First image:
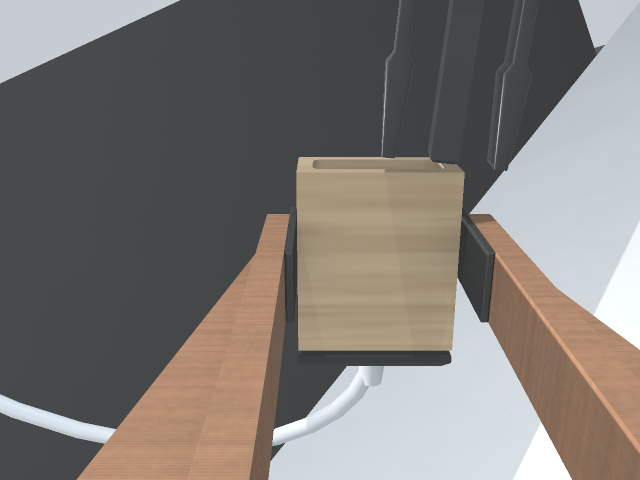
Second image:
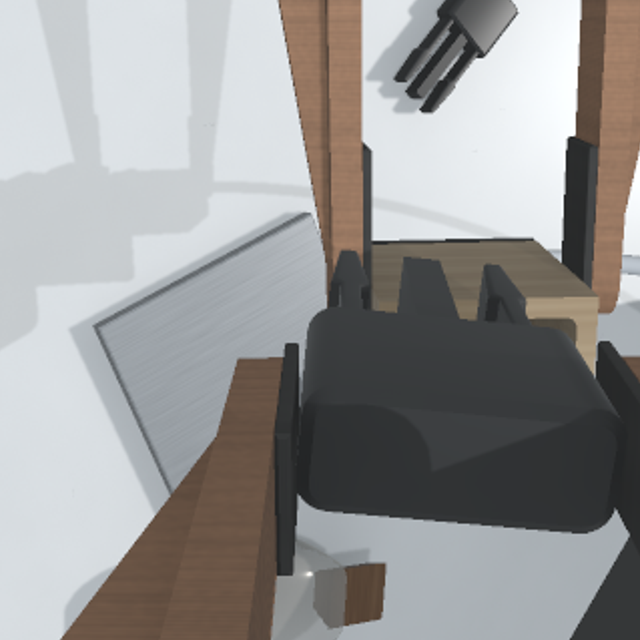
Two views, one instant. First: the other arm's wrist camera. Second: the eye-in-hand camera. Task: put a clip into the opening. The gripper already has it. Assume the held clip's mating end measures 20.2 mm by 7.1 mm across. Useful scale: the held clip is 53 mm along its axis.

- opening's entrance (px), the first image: [377, 164]
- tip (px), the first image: [442, 159]
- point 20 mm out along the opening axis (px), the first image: [380, 35]
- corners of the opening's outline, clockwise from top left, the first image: [312, 159], [437, 159], [445, 169], [312, 169]
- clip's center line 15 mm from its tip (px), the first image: [457, 55]
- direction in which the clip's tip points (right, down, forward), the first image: [-0.09, 0.95, 0.31]
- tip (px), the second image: [417, 287]
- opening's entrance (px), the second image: [488, 351]
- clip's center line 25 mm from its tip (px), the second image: [434, 353]
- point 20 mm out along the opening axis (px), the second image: [528, 409]
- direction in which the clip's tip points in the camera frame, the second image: [-0.03, -0.31, 0.95]
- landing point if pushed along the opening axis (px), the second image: [414, 282]
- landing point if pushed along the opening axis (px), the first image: [441, 175]
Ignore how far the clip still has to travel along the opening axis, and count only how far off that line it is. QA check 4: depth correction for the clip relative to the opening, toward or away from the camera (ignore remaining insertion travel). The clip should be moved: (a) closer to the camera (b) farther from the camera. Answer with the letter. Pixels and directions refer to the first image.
b
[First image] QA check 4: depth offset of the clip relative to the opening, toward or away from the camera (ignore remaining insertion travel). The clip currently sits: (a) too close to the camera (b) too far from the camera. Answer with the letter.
a
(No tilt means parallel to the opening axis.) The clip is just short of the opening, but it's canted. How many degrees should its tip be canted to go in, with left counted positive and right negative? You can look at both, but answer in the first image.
-5°
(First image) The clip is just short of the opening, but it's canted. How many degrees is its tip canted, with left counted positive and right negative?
+5°
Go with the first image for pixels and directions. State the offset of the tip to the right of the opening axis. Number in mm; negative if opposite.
10
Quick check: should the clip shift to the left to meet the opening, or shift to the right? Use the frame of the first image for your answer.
It should shift to the left.
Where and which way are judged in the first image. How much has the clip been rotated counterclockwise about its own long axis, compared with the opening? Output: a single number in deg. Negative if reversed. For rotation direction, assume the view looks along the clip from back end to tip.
-6
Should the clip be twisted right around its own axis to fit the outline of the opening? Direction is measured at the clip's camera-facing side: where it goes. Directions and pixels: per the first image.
yes
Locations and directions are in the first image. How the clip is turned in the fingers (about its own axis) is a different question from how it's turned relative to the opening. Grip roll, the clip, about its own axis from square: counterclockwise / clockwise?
clockwise
